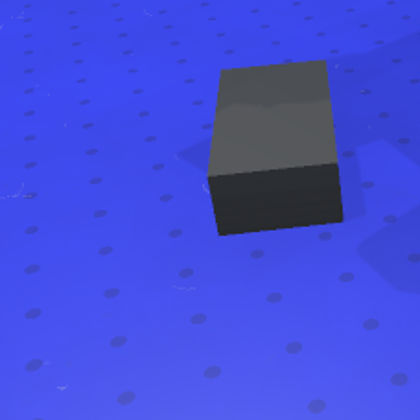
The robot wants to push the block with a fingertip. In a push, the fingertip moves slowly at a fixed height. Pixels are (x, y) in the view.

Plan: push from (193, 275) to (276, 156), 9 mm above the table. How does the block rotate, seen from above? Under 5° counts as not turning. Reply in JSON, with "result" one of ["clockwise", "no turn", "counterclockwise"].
{"result": "no turn"}

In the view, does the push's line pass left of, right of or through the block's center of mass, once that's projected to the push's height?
Through it

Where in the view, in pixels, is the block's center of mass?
(277, 139)

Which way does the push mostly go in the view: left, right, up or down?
up
